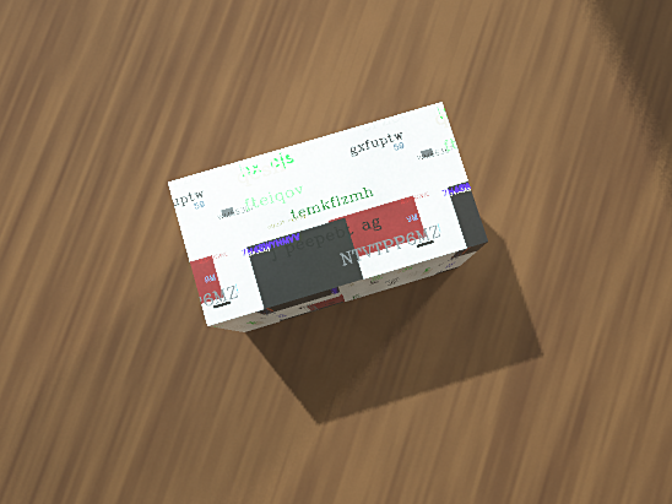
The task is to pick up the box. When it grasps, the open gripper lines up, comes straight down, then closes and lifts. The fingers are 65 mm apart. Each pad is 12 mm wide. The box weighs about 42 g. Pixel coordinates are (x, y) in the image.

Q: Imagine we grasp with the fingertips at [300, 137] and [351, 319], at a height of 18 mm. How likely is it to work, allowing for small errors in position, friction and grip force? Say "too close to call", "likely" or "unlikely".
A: likely
